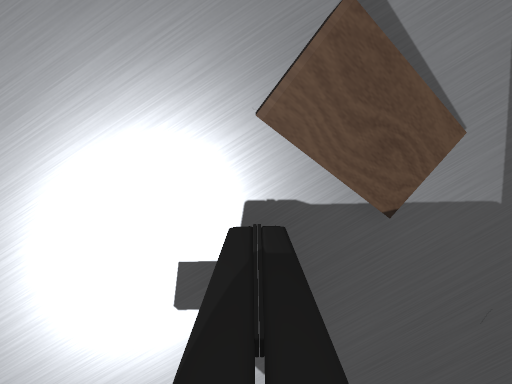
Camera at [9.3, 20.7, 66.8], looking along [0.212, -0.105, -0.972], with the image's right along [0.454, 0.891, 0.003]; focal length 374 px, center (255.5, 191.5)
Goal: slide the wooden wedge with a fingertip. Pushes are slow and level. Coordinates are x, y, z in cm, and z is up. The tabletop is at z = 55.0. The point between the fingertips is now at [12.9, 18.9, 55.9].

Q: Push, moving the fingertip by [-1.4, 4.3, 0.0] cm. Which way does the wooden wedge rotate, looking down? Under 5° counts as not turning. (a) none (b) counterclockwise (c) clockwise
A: b

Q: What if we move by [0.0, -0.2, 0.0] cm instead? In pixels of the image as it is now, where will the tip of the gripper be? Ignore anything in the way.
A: [252, 237]

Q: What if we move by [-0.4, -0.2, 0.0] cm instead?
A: [243, 227]
